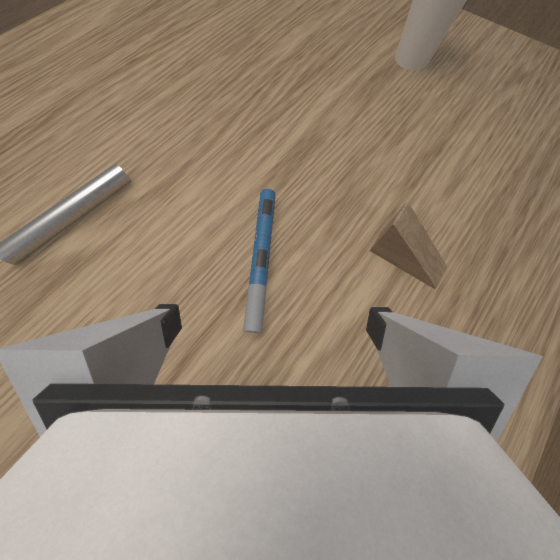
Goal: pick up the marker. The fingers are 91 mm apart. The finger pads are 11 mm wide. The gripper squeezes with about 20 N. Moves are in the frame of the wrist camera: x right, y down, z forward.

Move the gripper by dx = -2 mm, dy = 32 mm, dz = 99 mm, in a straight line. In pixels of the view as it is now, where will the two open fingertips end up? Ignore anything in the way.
(224, 335) and (325, 336)

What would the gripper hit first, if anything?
The table

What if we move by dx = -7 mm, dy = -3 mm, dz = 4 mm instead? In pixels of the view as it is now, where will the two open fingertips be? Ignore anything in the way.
(170, 308) and (351, 311)

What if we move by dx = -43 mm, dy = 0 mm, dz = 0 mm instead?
(92, 316) and (279, 319)

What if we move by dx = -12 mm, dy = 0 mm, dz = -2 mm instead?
(154, 317) and (344, 319)

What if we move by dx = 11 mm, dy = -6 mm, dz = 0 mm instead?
(203, 303) and (389, 306)

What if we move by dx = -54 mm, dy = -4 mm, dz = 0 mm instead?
(69, 308) and (256, 311)

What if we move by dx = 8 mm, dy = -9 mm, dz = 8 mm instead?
(202, 297) and (377, 300)

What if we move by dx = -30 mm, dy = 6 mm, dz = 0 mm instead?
(118, 329) and (305, 332)
